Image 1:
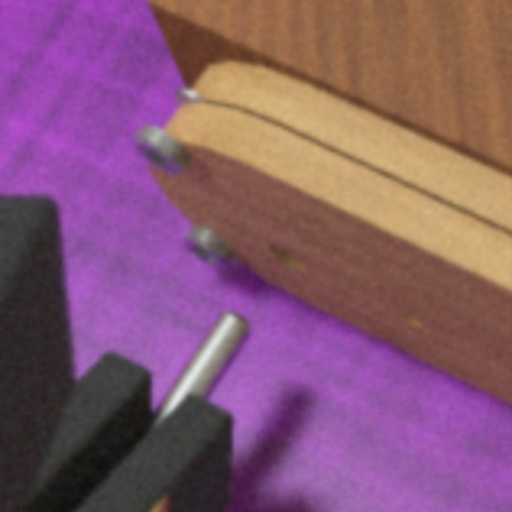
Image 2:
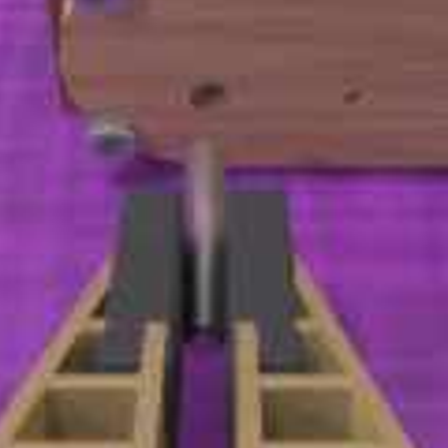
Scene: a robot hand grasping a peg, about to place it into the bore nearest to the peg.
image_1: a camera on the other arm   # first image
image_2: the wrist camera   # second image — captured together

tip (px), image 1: (239, 318)
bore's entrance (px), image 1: (286, 258)
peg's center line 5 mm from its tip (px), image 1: (214, 355)
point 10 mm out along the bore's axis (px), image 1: (238, 330)
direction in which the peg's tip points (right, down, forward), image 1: [0.47, -0.75, 0.47]
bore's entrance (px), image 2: (209, 98)
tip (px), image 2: (207, 148)
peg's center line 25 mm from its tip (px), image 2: (204, 333)
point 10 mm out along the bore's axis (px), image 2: (208, 162)
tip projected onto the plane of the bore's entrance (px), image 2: (208, 89)
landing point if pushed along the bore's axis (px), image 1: (282, 252)
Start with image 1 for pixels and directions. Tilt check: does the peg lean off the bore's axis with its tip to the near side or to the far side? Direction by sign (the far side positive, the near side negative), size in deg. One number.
2
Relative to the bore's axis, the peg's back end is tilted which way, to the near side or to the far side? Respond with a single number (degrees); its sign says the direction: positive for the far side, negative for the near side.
-2
